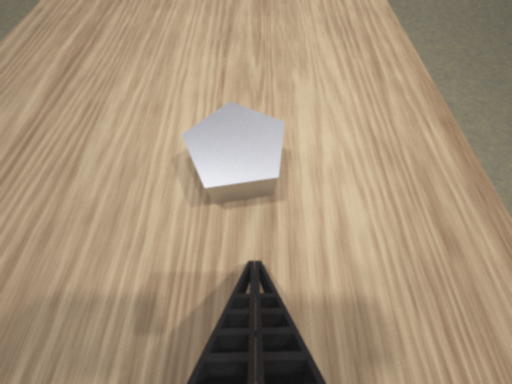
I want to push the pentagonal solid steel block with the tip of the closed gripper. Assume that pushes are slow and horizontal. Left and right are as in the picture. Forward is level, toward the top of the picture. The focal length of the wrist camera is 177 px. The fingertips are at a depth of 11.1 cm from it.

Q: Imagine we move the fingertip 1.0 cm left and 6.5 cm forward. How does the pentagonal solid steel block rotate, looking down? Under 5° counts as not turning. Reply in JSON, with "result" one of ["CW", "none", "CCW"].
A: {"result": "none"}

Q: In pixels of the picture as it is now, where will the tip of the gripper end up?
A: (242, 176)

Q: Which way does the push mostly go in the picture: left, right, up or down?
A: up

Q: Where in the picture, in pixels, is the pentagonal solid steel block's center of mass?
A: (238, 154)

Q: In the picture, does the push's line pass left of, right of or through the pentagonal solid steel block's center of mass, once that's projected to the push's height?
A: Through it

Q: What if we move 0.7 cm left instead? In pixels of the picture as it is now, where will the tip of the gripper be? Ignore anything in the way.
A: (243, 268)

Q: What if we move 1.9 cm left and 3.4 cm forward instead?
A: (228, 215)
